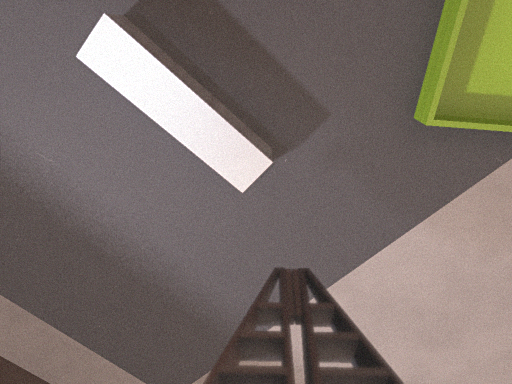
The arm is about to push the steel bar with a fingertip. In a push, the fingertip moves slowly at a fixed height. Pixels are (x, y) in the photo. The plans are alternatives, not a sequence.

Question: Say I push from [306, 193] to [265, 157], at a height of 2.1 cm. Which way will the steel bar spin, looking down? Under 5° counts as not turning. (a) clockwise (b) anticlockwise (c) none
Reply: c

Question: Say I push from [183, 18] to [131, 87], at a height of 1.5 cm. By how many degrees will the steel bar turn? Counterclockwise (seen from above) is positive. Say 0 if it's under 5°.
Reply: 31

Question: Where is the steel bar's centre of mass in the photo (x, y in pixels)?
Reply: [185, 107]

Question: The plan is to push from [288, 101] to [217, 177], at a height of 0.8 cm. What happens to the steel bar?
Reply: It slides, and turns clockwise by about 40° (seen from above).

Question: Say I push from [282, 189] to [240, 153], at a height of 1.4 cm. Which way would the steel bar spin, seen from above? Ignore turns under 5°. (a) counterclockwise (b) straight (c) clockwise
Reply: b

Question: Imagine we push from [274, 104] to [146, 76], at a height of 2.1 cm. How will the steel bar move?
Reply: It slides, and turns counterclockwise by about 15° (seen from above).

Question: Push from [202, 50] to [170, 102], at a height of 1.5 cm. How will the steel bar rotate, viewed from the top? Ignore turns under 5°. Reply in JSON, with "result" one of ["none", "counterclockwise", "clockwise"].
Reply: {"result": "counterclockwise"}
